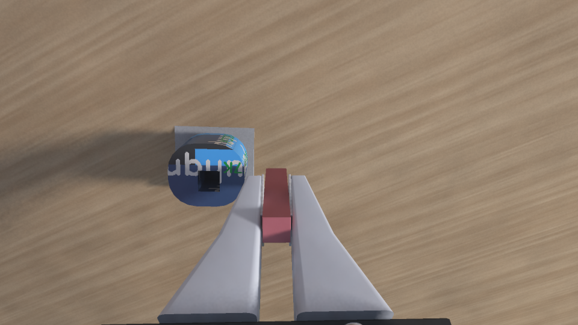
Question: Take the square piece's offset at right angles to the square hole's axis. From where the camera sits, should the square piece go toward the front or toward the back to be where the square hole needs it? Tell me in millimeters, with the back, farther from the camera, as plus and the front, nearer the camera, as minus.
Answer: +8 mm

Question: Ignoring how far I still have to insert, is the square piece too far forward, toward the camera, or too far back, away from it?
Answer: It's too far forward.

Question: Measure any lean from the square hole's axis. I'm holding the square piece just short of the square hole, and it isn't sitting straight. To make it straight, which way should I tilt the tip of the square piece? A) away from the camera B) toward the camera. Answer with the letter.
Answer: A

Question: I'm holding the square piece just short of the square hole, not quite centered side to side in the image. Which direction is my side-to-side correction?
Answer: Leftward.

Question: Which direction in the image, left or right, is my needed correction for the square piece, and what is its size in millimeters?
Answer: Left, 26 mm

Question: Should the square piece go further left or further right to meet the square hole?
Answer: left
